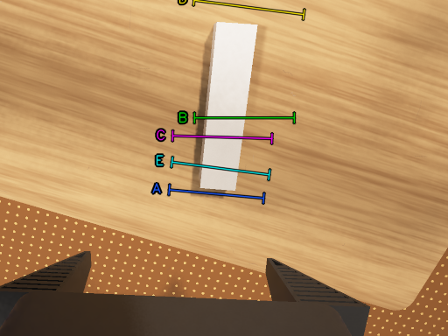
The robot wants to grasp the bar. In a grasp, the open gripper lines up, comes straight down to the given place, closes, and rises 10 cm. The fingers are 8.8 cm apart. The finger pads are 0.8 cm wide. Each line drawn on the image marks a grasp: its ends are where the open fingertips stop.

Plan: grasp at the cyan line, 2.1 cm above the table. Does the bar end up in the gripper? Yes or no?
Yes
